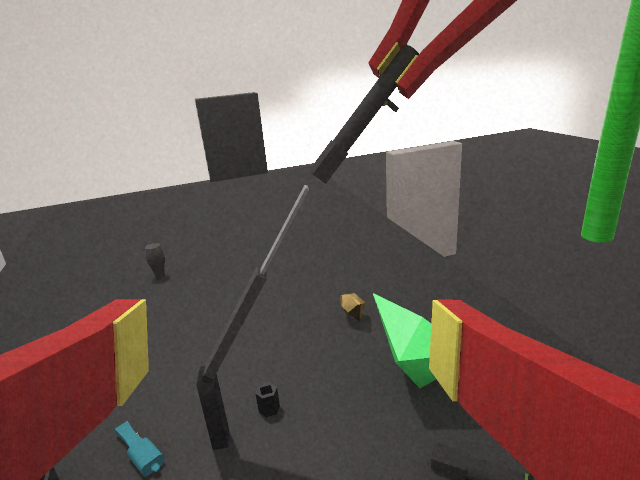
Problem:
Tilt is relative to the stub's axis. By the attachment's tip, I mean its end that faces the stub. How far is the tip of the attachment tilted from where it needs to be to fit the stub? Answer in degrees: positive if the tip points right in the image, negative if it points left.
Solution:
-9°

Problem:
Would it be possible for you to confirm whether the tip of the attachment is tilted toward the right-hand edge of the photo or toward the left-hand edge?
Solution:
It is tilted toward the left-hand edge.

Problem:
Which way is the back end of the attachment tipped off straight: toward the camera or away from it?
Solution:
The back end is tipped away from the camera.

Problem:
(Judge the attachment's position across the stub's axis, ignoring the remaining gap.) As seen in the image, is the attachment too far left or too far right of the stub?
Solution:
Too far right
